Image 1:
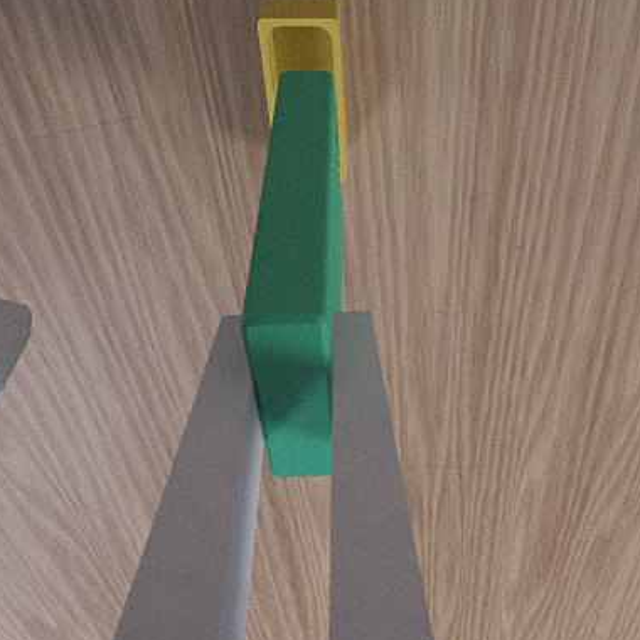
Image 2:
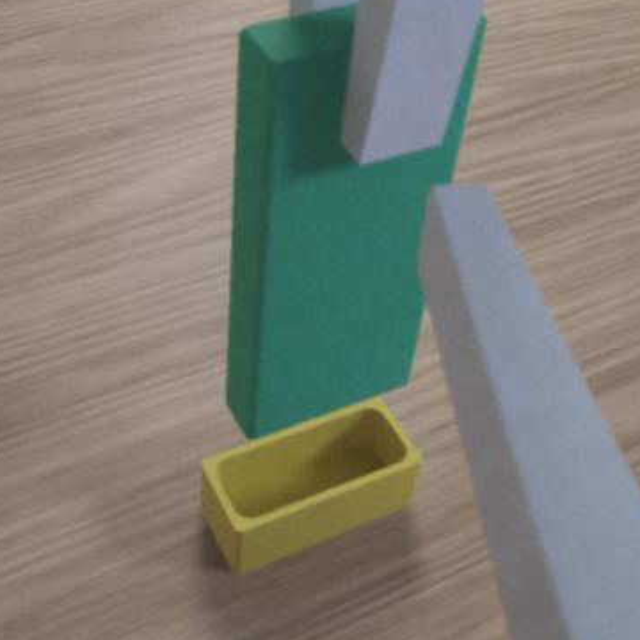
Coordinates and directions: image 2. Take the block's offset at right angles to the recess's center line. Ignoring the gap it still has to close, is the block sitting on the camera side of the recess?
No

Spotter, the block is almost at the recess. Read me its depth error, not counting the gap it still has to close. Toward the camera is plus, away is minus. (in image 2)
-2.3 mm

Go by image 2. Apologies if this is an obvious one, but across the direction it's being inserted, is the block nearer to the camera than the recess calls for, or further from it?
further

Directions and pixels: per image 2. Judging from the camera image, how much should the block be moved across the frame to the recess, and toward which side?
0.7 mm toward the right

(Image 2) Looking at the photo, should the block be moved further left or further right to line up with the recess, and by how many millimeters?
Further right, 0.7 mm
